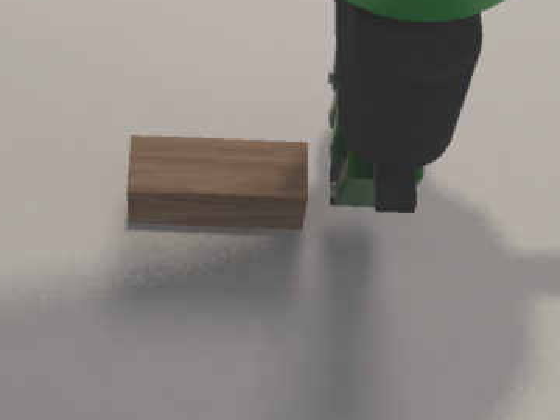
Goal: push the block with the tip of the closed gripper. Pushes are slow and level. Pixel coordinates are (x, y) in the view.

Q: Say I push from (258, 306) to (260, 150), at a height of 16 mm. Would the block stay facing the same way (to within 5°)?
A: No.
